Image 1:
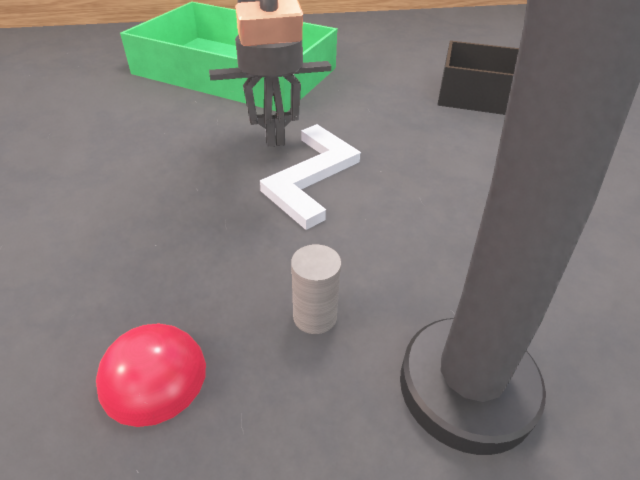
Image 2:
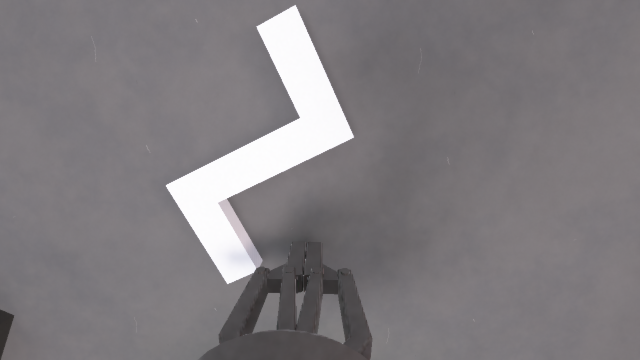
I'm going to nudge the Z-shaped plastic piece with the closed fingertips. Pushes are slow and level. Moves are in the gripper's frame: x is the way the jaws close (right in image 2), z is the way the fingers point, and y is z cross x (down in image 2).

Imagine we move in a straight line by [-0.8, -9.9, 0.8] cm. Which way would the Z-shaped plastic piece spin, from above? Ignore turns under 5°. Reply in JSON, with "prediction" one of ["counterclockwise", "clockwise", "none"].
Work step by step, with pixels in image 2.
The push goes from [307, 249] to [293, 91].
In image 2, it goes mostly up.
The center of mass is at [260, 160].
The push's line passes right of the center of mass.
Pushing up, right of the center of mass, turns it counterclockwise.
Answer: {"prediction": "counterclockwise"}

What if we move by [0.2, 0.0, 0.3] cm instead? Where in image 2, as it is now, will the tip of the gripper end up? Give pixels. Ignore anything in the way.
[310, 246]
